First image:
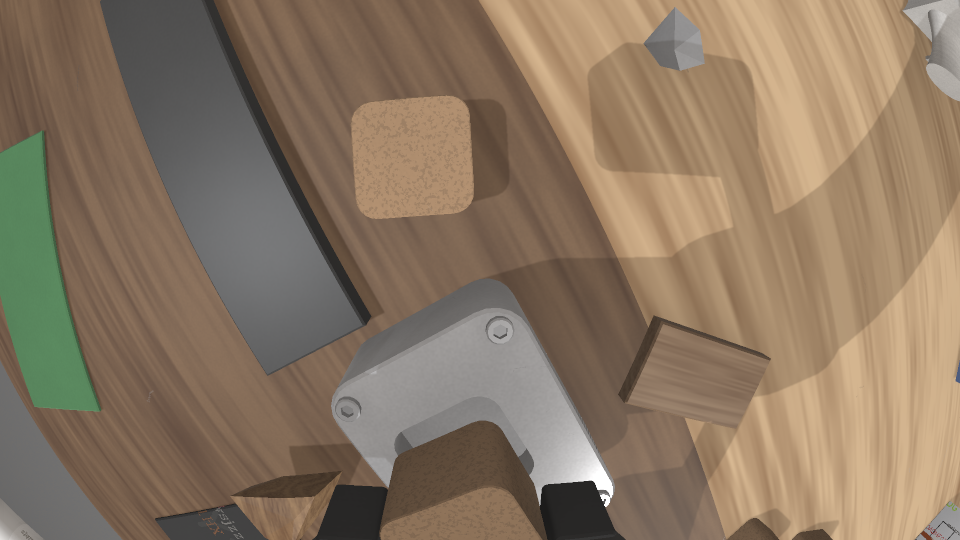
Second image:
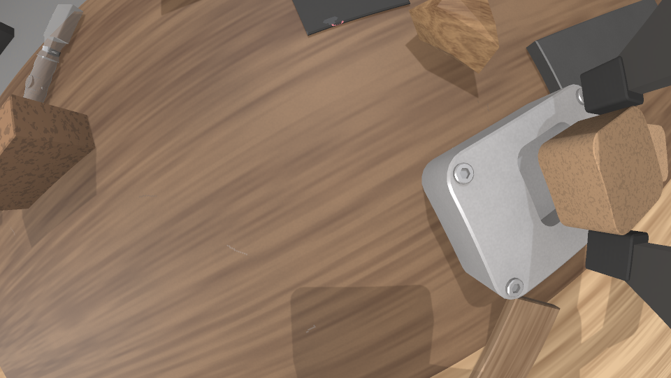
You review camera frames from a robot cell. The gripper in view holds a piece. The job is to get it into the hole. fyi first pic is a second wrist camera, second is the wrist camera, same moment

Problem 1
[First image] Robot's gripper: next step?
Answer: Turn the piece 2 degrees counterclockwise, as seen from its rear end. Then slide it straight in.
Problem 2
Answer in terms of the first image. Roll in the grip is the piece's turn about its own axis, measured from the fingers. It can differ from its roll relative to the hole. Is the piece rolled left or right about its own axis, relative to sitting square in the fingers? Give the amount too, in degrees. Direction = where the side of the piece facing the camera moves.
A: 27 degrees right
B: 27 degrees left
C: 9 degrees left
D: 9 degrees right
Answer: B
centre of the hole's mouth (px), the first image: (465, 457)
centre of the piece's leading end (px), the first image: (465, 479)
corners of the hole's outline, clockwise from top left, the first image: (384, 438), (488, 388), (541, 471), (445, 514)
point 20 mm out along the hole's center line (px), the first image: (467, 513)
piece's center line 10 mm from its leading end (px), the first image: (466, 509)
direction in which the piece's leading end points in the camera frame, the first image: [-0.04, -0.19, 0.98]
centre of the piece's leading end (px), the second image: (576, 172)
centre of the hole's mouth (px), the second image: (559, 173)
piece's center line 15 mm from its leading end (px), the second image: (613, 169)
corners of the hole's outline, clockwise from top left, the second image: (511, 154), (567, 116), (596, 190), (545, 233)
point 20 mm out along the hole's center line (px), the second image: (602, 170)
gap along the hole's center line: 8.8 mm
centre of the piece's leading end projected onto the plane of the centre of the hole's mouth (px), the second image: (559, 173)
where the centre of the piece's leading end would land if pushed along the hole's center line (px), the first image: (464, 457)
